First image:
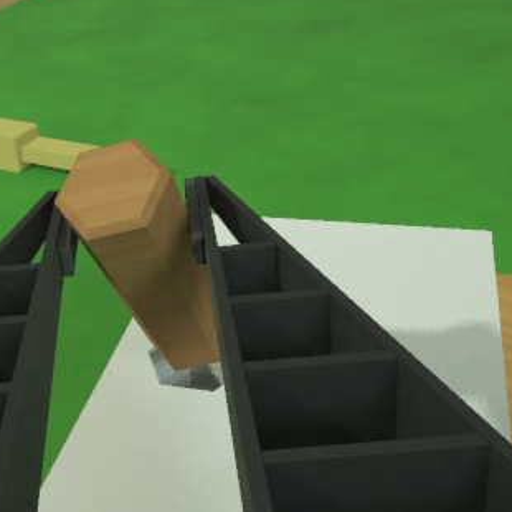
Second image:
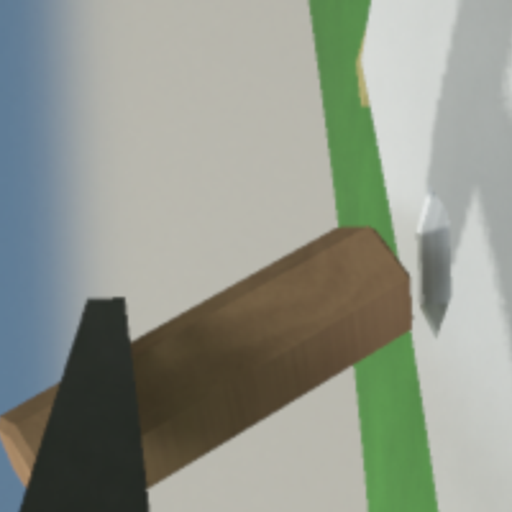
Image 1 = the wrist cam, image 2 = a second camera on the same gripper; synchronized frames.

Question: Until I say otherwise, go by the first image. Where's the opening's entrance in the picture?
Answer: (198, 357)
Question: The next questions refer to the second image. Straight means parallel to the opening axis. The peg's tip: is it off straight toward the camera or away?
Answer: Away, by 19.3°.
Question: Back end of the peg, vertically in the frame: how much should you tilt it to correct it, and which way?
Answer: 25.7°, up
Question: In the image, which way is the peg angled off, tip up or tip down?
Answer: Tip up
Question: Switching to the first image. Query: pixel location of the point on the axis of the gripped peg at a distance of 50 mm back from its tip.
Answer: (123, 208)
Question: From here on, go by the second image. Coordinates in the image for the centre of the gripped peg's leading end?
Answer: (380, 273)
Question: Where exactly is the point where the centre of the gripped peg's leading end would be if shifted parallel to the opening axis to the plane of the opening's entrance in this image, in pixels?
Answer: (435, 273)
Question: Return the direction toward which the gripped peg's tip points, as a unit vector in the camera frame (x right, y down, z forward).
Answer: [0.84, -0.49, 0.24]
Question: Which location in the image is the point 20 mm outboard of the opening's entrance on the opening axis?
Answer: (295, 263)
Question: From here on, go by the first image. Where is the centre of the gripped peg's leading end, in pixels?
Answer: (193, 331)
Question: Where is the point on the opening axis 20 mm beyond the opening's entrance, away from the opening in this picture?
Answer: (191, 276)
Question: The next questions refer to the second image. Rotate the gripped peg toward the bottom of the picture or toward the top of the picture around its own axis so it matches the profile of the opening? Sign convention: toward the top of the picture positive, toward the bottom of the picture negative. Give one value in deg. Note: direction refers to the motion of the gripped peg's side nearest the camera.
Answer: -18.7
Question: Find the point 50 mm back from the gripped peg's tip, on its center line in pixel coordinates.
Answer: (76, 450)
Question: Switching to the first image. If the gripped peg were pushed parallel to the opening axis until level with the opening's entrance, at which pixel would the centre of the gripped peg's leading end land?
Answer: (196, 363)
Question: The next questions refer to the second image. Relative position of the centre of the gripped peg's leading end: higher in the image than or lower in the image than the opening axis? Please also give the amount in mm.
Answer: Lower, 1.6 mm
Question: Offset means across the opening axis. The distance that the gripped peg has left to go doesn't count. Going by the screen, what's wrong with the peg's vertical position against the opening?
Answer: It's low
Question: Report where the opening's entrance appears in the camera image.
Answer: (433, 261)
